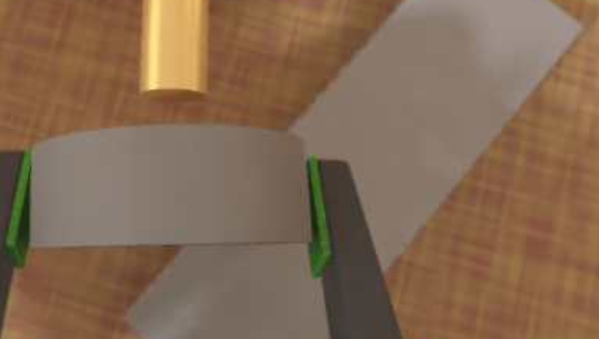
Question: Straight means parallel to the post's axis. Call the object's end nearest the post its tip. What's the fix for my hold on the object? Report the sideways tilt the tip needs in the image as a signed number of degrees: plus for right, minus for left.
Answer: 3°

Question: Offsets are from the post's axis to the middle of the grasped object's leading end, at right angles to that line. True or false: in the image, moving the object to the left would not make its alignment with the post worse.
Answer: False

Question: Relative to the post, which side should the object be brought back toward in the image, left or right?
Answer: Right

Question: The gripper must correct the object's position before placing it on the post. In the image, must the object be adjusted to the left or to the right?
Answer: To the right

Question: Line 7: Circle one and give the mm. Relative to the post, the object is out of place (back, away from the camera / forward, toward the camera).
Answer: Back, away from the camera, 3 mm

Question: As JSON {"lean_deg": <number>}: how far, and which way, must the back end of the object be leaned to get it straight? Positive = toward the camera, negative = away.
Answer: {"lean_deg": -2}

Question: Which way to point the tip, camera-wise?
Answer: Toward the camera.

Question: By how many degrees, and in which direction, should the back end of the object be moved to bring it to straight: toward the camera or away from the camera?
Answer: 2°, away from the camera
